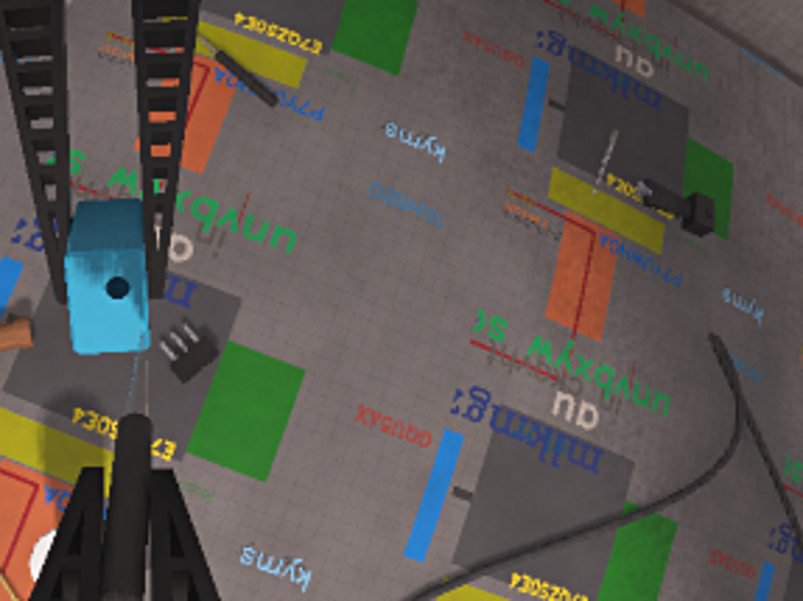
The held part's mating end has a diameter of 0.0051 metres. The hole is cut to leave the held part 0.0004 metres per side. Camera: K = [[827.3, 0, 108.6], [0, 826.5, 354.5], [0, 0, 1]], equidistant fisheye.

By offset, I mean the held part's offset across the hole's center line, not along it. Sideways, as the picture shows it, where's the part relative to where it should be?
Too far right

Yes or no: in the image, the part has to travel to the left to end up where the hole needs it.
Yes

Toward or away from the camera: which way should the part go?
Toward the camera

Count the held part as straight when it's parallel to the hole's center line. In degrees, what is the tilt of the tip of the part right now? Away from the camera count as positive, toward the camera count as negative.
-2°

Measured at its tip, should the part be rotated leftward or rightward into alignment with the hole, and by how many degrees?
Leftward, 3°
